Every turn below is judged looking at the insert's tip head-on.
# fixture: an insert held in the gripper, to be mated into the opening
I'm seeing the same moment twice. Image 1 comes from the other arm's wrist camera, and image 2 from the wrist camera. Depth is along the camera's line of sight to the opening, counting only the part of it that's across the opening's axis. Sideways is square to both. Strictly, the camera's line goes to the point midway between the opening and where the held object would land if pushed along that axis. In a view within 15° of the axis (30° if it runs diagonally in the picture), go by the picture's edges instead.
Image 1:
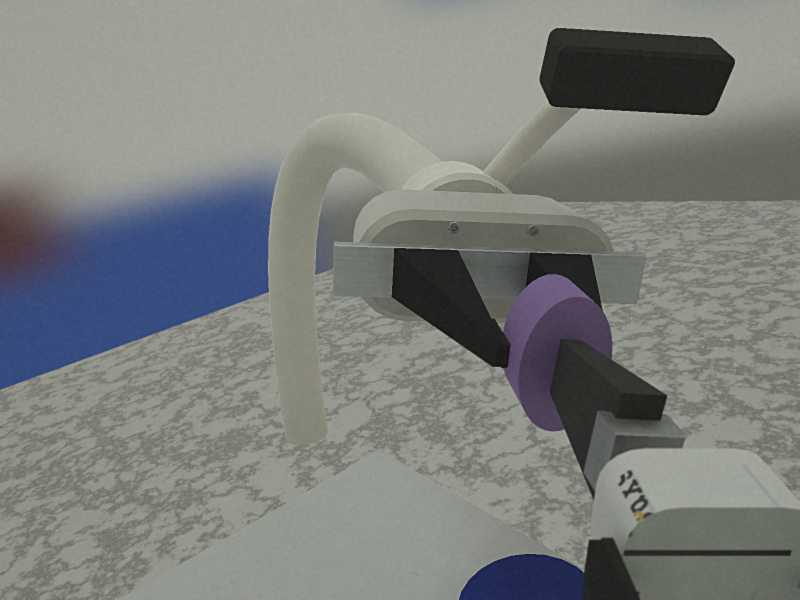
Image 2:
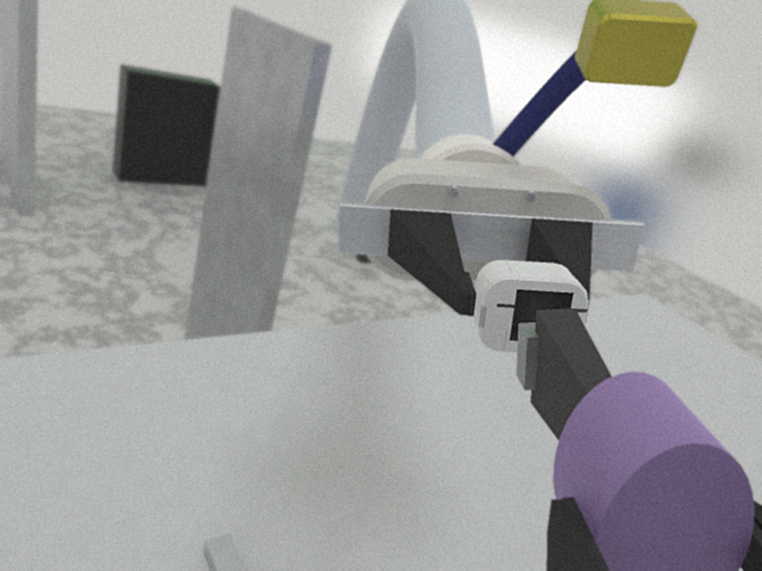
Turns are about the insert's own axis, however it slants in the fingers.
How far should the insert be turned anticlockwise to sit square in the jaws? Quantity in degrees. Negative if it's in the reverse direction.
2
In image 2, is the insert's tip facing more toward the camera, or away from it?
away
